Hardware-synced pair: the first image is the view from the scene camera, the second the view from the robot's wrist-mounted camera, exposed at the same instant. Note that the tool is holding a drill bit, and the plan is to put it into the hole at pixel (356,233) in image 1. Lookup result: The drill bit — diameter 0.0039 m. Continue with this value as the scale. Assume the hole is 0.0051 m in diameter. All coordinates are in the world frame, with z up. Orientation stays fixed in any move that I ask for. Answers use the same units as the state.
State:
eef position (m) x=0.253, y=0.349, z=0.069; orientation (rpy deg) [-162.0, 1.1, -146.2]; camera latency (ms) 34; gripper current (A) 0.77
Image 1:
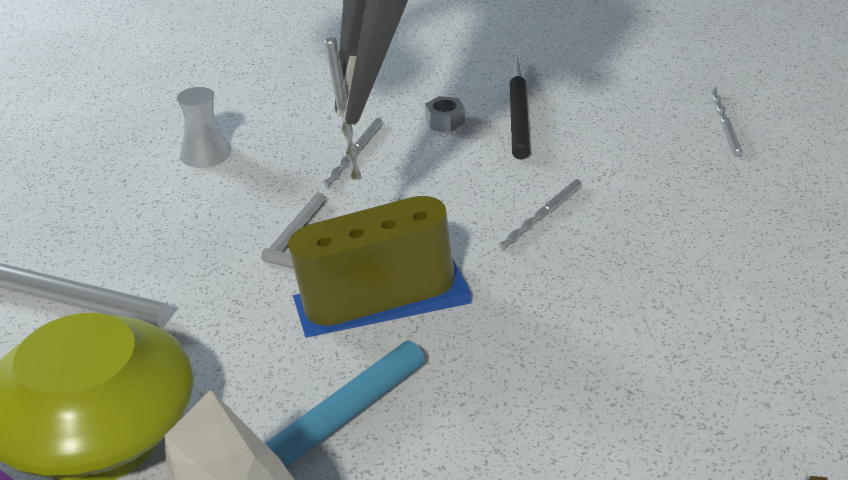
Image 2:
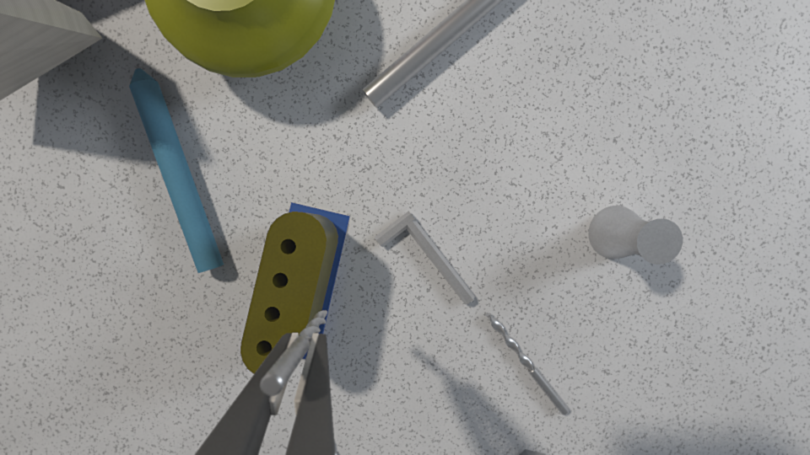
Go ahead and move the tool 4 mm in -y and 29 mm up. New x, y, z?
x=0.253, y=0.345, z=0.098
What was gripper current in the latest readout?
0.77 A
